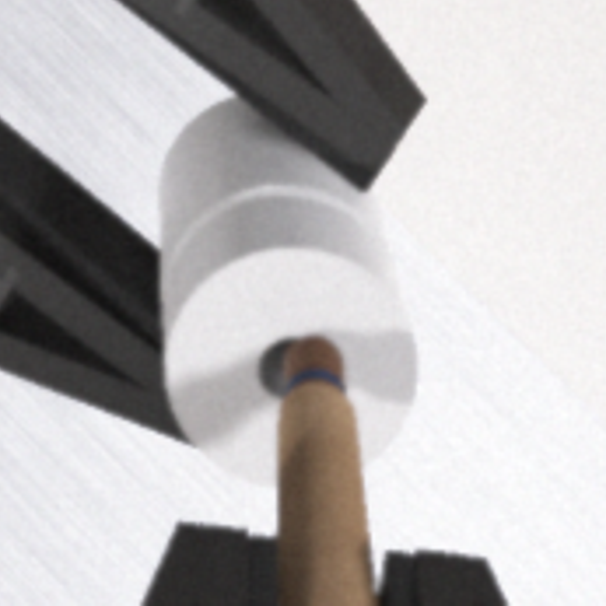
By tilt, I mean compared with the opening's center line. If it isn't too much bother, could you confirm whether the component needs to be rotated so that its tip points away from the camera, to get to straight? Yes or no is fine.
Yes
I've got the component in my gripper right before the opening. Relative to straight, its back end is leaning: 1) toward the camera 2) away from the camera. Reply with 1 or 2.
2
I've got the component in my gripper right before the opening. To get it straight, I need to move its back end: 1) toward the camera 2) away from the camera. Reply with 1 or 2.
1
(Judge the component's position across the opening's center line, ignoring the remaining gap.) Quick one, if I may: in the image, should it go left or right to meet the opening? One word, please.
left
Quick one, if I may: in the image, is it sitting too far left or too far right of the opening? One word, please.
right
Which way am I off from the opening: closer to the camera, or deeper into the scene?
Closer to the camera.
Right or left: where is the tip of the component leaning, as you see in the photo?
right
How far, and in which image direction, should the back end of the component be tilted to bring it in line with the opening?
4° to the right
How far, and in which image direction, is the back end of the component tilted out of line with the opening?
4° to the left
